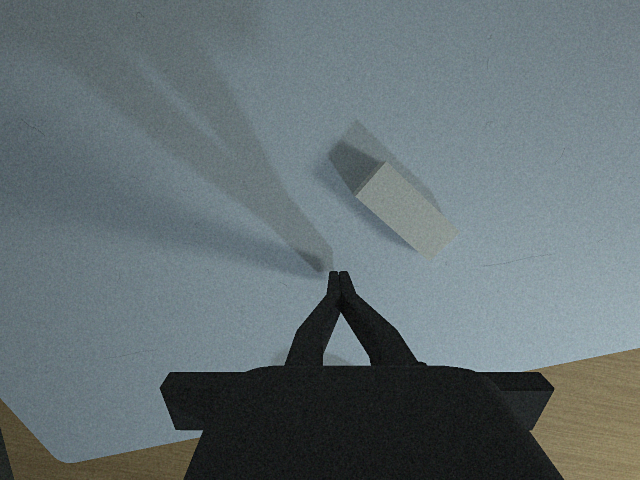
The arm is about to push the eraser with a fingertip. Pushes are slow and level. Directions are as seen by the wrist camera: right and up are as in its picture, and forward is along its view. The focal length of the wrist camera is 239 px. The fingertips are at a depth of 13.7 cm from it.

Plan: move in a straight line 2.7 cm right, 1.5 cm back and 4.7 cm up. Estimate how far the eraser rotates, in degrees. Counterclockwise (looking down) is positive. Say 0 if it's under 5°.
-39

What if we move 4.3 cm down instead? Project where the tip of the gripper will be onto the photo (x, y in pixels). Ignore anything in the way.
[338, 357]

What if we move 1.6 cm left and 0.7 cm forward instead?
[311, 279]

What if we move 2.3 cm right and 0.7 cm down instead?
[379, 292]

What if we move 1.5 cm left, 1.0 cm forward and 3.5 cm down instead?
[312, 335]
